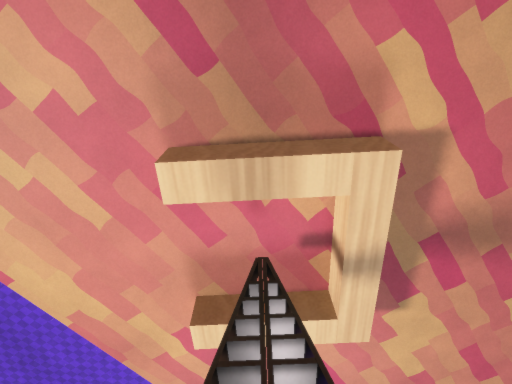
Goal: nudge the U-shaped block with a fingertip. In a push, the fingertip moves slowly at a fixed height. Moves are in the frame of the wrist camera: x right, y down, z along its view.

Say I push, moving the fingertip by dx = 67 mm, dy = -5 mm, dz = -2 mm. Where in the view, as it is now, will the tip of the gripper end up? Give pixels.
(389, 255)

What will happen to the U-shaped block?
It slides along with almost no turn.

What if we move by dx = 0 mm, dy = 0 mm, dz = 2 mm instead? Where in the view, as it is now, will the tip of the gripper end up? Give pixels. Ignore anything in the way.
(262, 262)
